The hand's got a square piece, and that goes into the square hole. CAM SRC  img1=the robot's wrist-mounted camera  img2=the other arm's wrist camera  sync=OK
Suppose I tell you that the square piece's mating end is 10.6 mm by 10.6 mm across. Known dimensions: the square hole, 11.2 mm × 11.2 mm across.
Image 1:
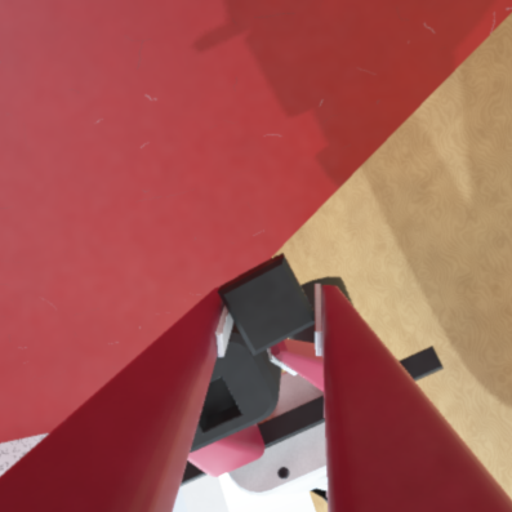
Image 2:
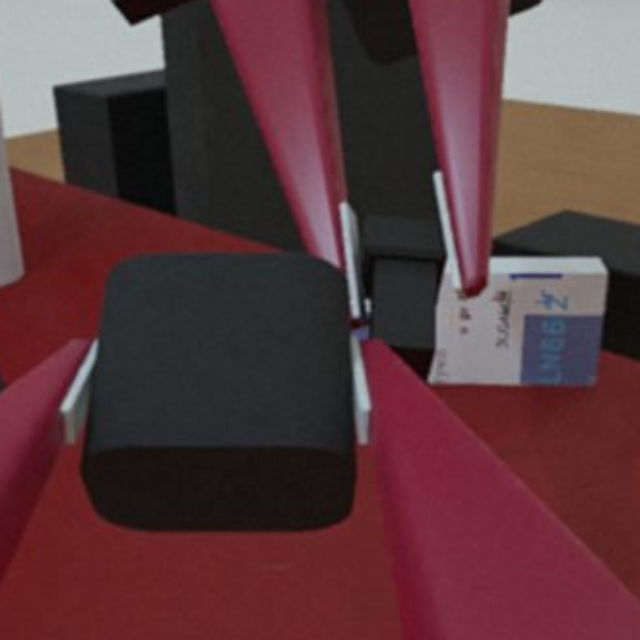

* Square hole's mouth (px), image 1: [212, 405]
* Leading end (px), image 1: [268, 284]
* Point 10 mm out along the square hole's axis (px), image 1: [206, 422]
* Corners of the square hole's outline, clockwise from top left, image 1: [182, 395], [221, 377], [242, 414], [203, 432]
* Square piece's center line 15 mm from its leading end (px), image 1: [268, 295]
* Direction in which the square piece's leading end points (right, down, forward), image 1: [-0.08, -0.16, 0.98]
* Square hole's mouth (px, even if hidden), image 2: [235, 287]
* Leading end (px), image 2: [400, 365]
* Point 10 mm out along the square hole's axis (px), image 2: [237, 237]
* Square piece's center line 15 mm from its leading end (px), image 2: [401, 297]
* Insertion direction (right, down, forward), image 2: [0.00, 0.83, -0.57]
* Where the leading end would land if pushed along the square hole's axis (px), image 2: [400, 368]
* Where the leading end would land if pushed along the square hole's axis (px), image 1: [268, 283]
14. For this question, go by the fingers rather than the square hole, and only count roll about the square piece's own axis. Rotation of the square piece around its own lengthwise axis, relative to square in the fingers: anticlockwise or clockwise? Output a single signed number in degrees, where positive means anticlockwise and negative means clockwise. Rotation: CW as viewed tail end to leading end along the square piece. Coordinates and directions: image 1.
27
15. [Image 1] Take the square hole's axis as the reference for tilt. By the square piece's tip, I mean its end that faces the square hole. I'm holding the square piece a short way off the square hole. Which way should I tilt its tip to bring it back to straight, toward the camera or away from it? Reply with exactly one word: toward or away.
toward
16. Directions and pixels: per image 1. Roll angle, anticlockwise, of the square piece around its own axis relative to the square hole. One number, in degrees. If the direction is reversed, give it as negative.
2
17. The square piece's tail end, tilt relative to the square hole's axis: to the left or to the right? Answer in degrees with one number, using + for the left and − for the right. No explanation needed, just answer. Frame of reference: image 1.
-2
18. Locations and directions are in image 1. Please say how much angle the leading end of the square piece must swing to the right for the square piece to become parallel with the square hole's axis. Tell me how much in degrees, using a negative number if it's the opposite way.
2
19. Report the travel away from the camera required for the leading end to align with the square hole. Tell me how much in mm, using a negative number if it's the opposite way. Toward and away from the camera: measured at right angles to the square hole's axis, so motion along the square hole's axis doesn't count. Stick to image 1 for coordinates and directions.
34.6
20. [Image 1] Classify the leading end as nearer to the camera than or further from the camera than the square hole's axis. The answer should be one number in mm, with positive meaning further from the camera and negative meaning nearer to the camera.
-34.6
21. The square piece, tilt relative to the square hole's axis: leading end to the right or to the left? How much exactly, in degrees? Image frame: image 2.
5 deg left
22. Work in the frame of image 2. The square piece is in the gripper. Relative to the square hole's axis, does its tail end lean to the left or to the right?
Right
